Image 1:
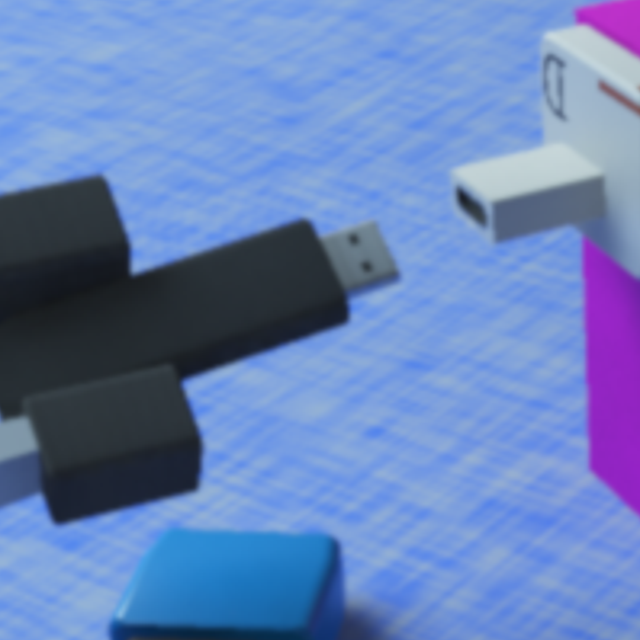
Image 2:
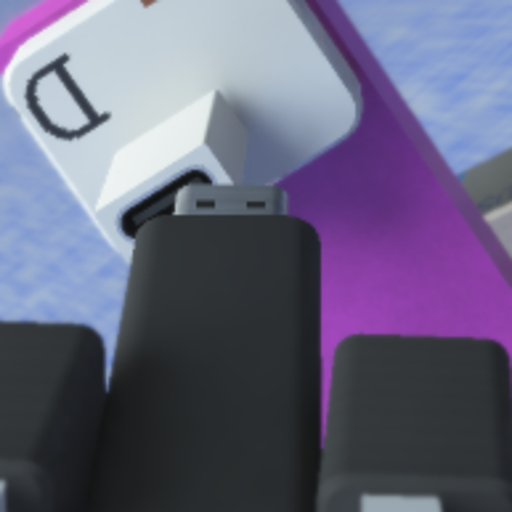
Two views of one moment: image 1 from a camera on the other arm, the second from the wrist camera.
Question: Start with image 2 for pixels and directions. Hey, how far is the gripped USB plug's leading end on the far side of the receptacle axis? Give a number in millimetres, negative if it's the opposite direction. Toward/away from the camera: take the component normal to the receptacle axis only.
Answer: -7.2
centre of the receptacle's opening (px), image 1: [471, 206]
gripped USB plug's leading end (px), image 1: [387, 249]
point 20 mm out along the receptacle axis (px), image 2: [140, 305]
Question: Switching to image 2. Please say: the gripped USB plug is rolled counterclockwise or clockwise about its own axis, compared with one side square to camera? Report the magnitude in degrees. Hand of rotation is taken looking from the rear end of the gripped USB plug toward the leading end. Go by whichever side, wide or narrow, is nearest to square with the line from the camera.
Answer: counterclockwise, 4°
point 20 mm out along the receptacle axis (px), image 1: [313, 245]
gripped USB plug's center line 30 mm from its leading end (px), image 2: [210, 440]
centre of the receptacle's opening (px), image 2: [166, 204]
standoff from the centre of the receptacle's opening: 14.4 mm
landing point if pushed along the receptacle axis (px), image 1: [503, 221]
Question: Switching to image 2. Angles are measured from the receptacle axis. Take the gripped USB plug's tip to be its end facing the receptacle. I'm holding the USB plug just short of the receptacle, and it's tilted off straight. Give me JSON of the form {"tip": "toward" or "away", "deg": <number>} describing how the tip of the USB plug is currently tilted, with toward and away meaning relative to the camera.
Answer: {"tip": "toward", "deg": 7}
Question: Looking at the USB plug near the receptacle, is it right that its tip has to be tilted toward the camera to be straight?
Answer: No
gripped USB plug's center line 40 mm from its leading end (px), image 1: [45, 365]
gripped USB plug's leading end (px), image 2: [232, 198]
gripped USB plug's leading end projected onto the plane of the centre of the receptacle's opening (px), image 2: [243, 135]
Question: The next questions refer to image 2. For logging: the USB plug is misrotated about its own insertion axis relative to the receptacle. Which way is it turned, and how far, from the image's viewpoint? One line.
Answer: clockwise 34 degrees
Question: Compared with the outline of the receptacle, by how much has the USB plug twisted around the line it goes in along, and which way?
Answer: Clockwise, 34°.
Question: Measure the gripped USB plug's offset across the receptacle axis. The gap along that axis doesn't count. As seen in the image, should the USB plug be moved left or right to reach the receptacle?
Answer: Left
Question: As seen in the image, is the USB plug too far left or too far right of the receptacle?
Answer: Too far right
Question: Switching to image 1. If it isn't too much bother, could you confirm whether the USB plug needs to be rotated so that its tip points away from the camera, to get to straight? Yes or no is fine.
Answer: Yes
